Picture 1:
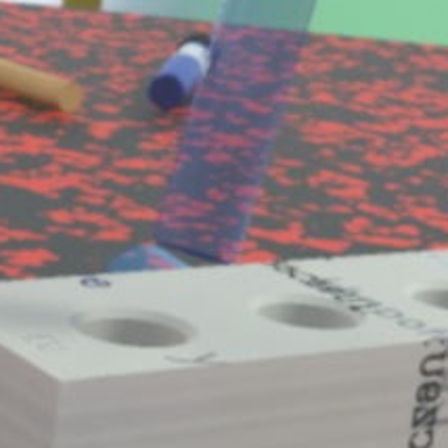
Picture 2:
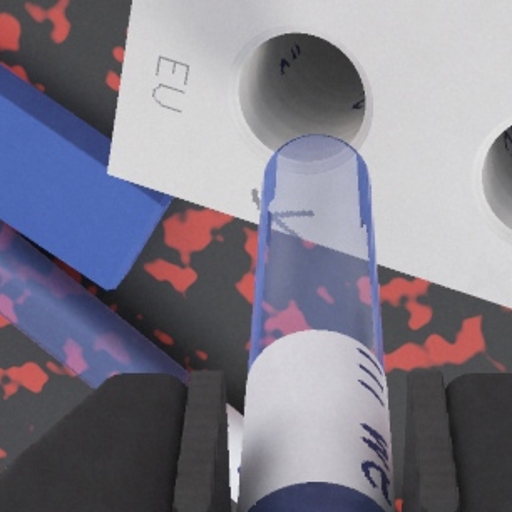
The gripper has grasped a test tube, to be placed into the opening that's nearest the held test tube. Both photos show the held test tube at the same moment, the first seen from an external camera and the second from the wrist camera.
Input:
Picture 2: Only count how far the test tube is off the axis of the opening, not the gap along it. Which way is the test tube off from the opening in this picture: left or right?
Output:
right

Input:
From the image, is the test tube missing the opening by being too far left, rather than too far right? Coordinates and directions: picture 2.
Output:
No

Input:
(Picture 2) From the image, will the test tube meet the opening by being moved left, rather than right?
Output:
Yes

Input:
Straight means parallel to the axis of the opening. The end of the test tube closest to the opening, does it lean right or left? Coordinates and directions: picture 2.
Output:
It leans left.

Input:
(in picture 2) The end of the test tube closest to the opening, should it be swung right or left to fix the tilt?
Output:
It should be swung right.

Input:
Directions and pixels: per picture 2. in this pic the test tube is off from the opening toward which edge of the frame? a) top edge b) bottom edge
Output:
b

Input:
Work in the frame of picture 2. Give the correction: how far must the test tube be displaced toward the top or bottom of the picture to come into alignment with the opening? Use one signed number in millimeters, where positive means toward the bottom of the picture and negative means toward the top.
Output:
-4 mm
